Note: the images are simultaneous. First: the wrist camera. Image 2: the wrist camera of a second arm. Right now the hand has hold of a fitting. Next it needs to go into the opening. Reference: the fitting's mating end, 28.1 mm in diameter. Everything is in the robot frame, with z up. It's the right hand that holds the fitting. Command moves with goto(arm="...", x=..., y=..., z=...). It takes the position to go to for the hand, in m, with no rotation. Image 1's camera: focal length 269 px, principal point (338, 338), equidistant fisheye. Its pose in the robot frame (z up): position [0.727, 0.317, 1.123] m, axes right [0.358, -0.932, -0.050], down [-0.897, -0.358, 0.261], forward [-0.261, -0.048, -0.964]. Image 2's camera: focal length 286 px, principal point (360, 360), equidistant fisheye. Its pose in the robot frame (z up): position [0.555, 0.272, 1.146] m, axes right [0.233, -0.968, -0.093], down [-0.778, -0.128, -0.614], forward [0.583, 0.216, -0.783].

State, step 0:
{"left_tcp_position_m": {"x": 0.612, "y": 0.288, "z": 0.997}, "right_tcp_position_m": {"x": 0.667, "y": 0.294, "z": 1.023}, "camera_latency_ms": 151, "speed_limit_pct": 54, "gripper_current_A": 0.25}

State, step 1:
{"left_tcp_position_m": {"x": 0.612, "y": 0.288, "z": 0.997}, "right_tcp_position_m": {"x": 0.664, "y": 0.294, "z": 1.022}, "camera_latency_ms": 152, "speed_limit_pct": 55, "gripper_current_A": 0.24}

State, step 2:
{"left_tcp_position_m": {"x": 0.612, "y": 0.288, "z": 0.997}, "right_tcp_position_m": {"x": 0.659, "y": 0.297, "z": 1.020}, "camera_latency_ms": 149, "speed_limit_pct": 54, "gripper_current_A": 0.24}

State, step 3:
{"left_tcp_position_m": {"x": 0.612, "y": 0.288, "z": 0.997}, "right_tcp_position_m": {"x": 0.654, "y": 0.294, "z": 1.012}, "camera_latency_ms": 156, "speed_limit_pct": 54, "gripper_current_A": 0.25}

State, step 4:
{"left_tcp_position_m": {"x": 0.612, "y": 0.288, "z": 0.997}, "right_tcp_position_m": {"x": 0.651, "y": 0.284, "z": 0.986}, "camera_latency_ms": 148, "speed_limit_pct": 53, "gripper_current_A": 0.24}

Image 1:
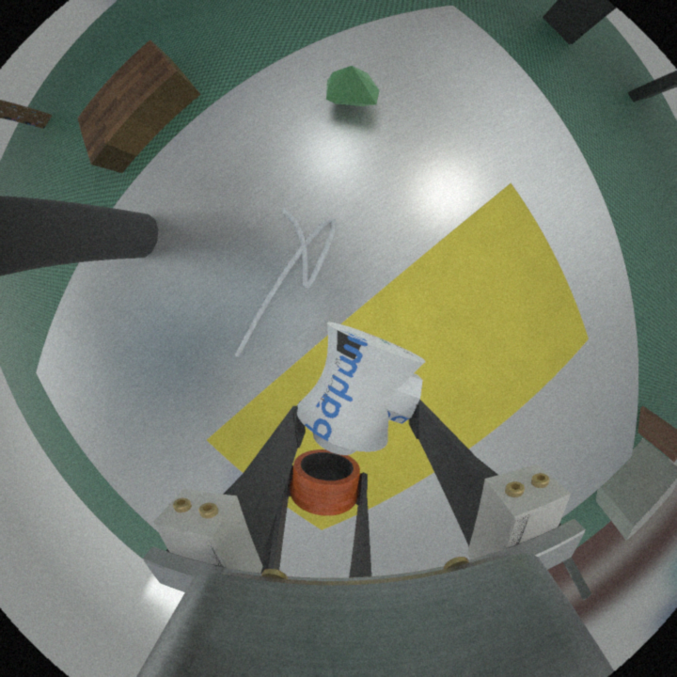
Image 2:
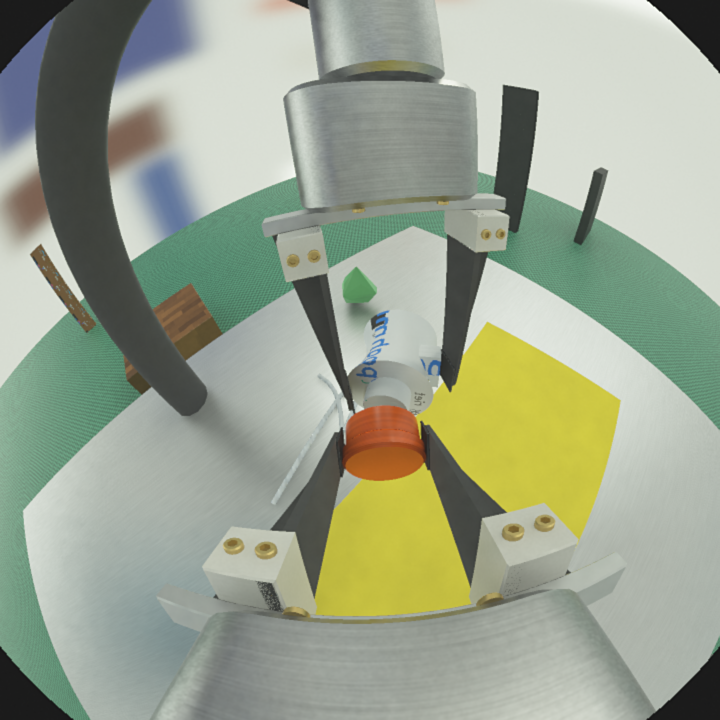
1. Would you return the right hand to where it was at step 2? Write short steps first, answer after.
Now at {"x": 0.651, "y": 0.284, "z": 0.986}
Move by {"x": 0.008, "y": 0.013, "z": 0.034}
x: 0.651 + 0.008 = 0.659
y: 0.284 + 0.013 = 0.297
z: 0.986 + 0.034 = 1.020
Answer: goto(arm="right", x=0.659, y=0.297, z=1.020)
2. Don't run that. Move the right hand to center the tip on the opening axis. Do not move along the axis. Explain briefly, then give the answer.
Now at {"x": 0.651, "y": 0.284, "z": 0.986}
Move by {"x": 0.000, "y": 0.003, "z": 0.004}
x: 0.651 + 0.000 = 0.651
y: 0.284 + 0.003 = 0.287
z: 0.986 + 0.004 = 0.990
Answer: goto(arm="right", x=0.651, y=0.287, z=0.990)
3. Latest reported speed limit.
53%
